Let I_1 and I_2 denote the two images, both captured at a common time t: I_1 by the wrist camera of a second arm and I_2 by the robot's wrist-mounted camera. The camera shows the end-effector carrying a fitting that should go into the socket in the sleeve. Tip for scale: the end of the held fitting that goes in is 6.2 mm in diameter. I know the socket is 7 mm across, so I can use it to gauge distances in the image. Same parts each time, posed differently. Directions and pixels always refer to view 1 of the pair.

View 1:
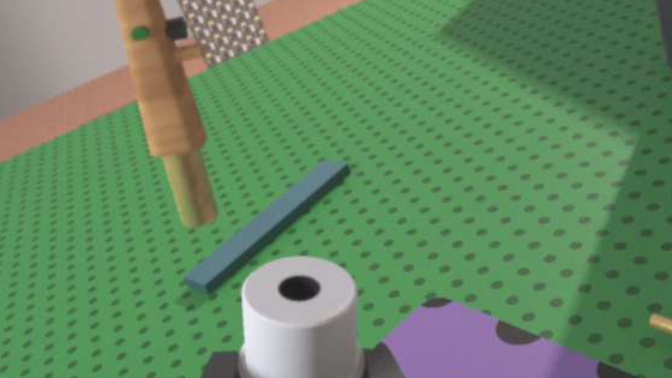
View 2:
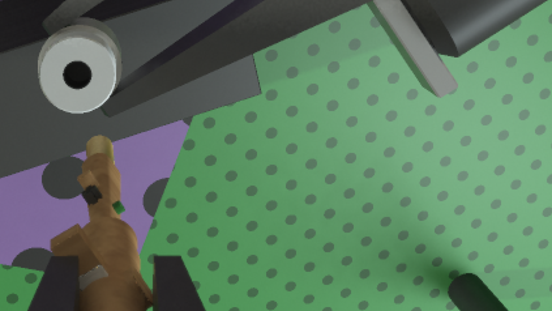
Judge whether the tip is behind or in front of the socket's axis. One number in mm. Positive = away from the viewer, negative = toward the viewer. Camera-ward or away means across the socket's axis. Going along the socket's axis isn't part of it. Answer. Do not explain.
5.2

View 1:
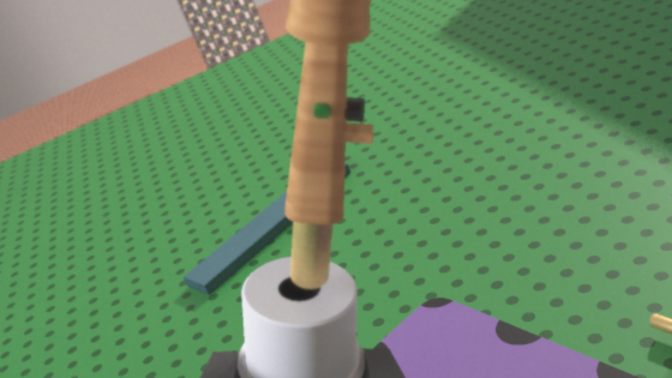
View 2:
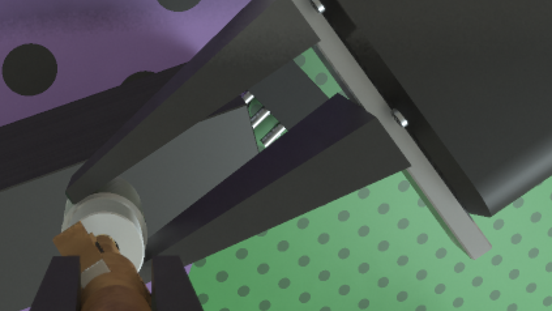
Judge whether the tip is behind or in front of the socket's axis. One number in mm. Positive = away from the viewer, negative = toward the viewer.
-0.6

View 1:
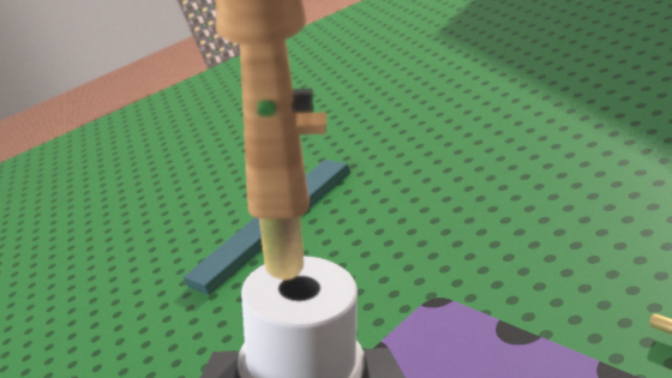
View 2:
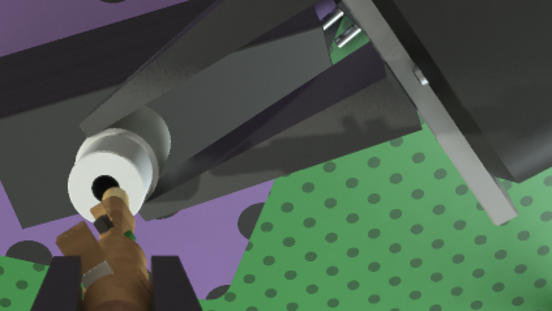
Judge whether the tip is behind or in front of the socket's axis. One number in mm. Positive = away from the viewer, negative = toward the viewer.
-2.8

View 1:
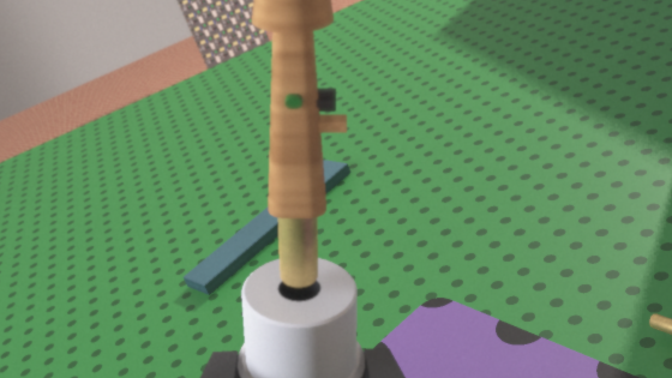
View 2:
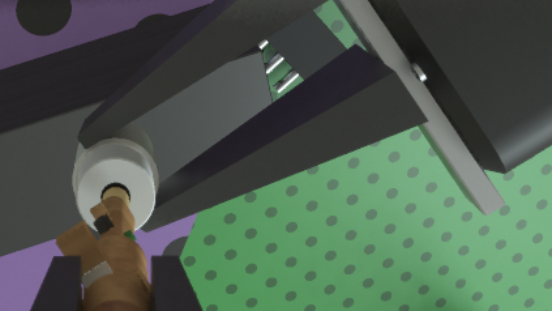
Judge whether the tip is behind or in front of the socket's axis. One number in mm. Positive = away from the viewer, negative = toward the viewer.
0.0

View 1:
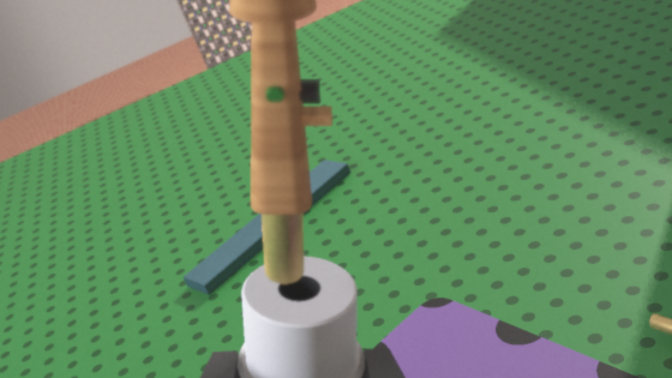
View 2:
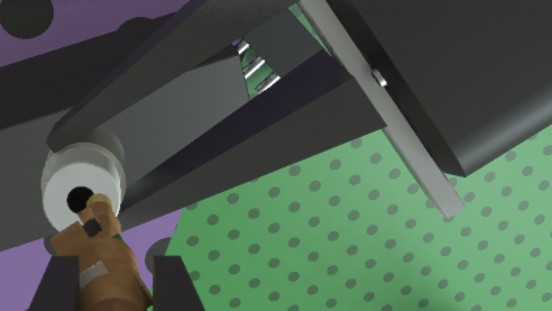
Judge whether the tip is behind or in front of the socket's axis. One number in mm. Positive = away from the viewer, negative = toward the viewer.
-3.8

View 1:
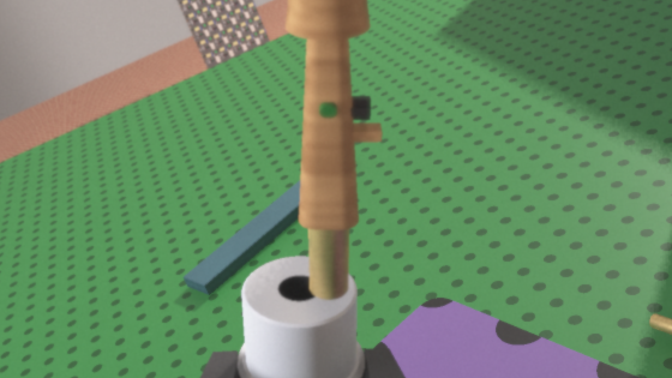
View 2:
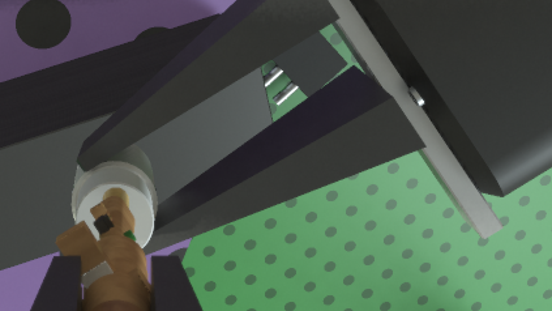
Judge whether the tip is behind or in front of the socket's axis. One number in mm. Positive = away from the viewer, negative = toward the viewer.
-3.5
